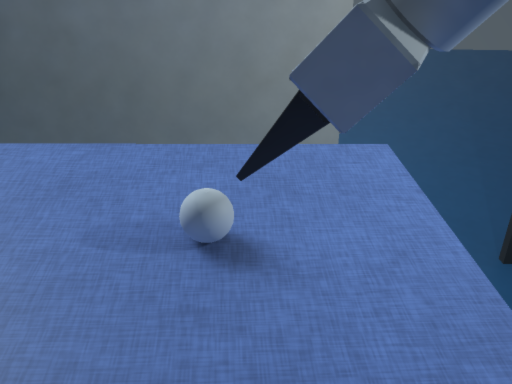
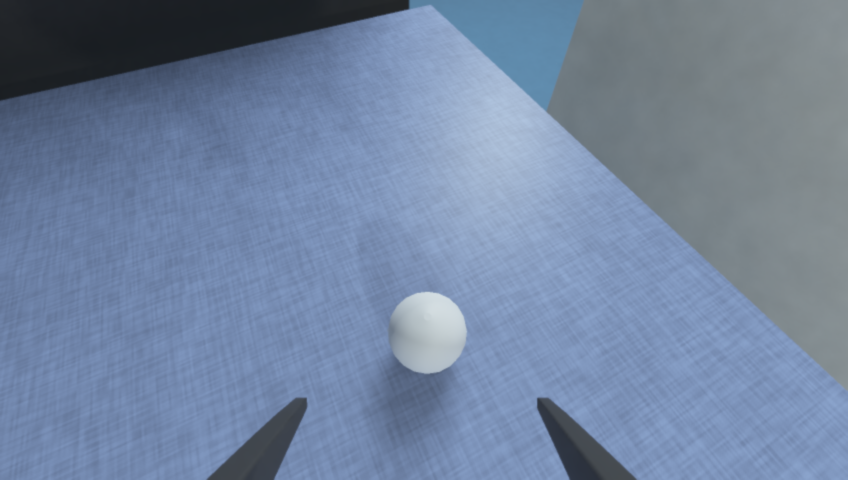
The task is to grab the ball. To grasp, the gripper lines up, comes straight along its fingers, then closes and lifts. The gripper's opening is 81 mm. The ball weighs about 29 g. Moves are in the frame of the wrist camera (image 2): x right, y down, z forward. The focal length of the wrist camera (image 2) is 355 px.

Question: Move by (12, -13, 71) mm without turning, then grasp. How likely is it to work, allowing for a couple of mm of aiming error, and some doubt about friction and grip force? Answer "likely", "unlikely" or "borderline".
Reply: borderline

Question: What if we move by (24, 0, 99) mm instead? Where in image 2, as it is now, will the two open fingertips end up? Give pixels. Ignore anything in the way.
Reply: (396, 330) and (524, 330)

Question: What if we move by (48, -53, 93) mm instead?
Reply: (434, 247) and (566, 247)
